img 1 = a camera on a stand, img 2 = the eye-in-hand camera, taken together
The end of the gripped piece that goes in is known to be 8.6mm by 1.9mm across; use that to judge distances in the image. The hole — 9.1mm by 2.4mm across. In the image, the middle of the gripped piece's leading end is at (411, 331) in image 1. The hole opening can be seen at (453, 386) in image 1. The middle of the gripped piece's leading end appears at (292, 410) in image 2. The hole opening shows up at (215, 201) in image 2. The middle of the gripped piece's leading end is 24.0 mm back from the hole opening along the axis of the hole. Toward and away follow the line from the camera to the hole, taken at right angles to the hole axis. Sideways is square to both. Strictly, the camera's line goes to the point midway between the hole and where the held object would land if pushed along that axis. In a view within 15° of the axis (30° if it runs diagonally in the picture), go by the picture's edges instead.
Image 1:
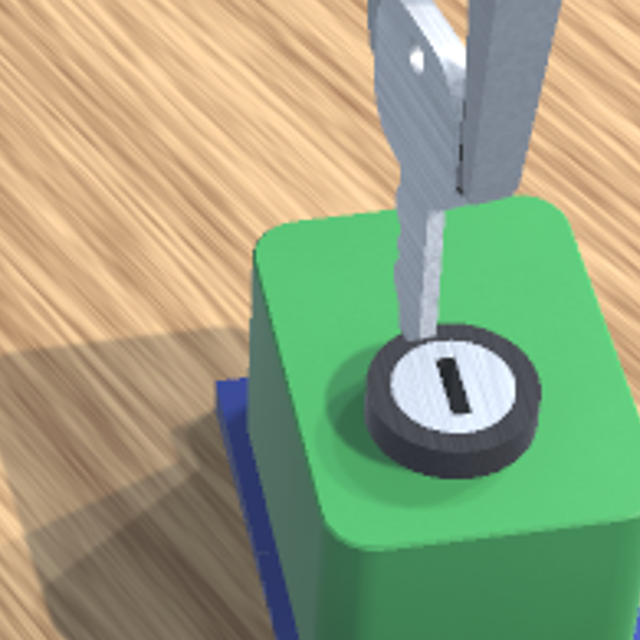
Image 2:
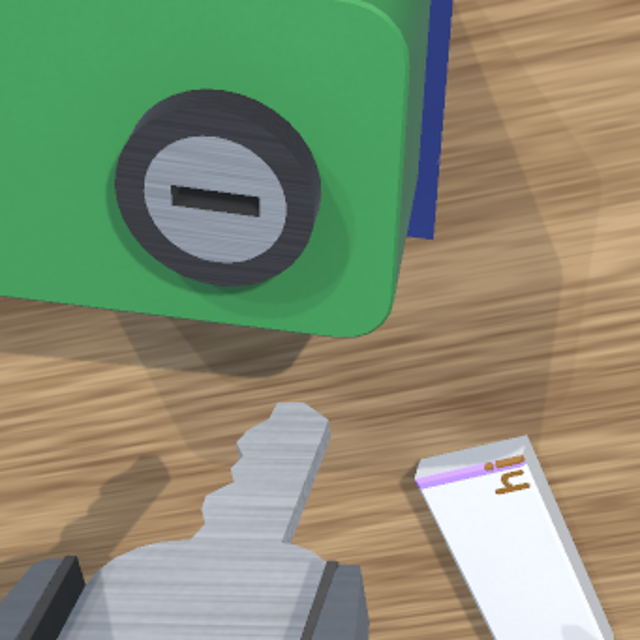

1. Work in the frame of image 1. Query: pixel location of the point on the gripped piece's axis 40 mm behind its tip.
(429, 46)
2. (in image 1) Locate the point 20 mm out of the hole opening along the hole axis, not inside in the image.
(465, 271)
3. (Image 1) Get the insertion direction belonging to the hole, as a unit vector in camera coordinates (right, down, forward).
[0.08, 0.67, 0.74]
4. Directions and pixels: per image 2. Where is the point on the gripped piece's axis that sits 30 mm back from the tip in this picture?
(209, 607)
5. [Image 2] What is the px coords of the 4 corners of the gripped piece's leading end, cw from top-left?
(277, 402), (304, 402), (307, 419), (281, 418)
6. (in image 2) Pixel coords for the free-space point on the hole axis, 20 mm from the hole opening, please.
(176, 294)
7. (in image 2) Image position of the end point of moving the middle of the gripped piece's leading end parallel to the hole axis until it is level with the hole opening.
(324, 290)
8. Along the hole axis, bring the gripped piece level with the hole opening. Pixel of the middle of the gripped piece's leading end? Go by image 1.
(398, 469)
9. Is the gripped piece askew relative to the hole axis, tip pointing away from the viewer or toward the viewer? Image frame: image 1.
Toward
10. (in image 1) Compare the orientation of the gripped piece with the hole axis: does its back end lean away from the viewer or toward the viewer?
Away
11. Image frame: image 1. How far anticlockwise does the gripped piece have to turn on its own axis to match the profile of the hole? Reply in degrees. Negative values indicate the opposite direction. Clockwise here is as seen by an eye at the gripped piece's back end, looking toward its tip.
-10
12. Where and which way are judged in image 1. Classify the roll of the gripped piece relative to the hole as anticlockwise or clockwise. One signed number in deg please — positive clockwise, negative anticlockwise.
-10
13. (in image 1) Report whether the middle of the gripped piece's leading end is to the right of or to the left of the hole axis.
Left
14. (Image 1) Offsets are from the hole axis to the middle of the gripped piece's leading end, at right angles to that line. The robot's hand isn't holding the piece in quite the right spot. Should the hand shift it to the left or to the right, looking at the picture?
It should shift it to the right.
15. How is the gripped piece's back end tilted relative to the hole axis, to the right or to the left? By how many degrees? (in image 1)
Left, 1°
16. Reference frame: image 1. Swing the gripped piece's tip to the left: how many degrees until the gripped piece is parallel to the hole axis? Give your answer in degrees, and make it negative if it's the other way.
+1
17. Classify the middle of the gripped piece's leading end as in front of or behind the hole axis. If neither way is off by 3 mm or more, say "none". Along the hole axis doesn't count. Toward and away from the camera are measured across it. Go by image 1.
In front
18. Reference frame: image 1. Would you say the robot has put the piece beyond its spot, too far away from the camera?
No
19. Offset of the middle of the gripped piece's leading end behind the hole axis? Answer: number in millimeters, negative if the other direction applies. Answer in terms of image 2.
+5.8
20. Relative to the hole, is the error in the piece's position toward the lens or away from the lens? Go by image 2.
Away from the lens
